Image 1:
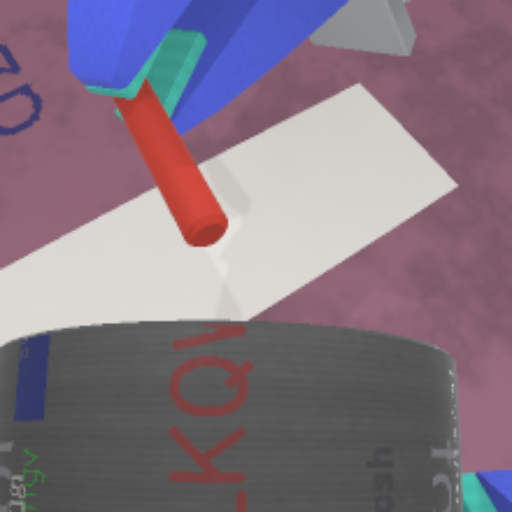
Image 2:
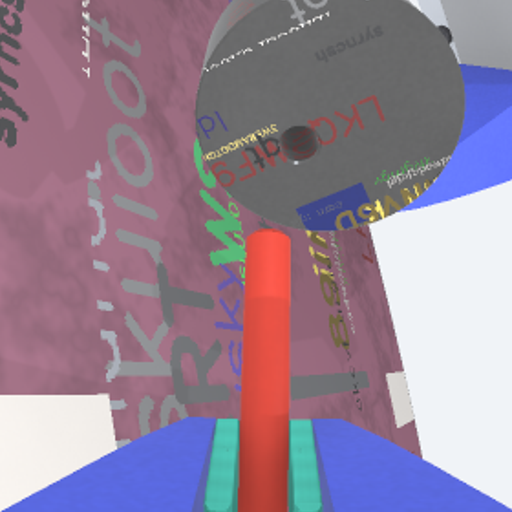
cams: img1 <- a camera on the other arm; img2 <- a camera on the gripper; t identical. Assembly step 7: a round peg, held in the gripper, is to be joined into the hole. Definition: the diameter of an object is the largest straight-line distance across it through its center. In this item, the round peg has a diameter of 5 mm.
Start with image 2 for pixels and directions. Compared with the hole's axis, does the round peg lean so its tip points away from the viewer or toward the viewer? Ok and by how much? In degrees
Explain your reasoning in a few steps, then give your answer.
If it were straight, the round peg would be seen about 37° from end-on
It's seen about 66° from end-on
Its rear end leans 66 - 37 = 29° away from the viewer, so its tip points toward the viewer
=> toward, 29°

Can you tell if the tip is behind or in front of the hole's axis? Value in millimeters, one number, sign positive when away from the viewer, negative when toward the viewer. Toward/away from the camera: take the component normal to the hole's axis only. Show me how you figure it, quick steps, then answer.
Image 2: tip at (268, 234), hole at (299, 144)
Image 1: tip at (209, 235), hole at (208, 387)
Let g be the gap along the axis, d the offset away from image 2's camera, and s the offset to the right in image 2
s ≈ -5.0 mm
In image 2 it looks 9.4 mm out along the axis: 0.47 g + 0.88 d + 0.06 s = 9.4
In image 1 it looks 15.6 mm out along the axis: 0.99 g - 0.06 d + 0.15 s = 15.6
Solving: g = 16.6 mm, d = 2.1 mm
=> 2.1

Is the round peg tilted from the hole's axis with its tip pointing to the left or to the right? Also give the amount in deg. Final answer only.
right, 6°
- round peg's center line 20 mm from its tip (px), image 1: (144, 115)
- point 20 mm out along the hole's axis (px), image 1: (213, 184)
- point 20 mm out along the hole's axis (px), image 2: (313, 232)
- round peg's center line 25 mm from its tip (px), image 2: (263, 461)
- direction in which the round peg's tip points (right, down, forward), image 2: [0.02, -0.91, 0.42]
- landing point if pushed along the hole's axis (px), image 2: (264, 162)
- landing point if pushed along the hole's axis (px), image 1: (206, 396)
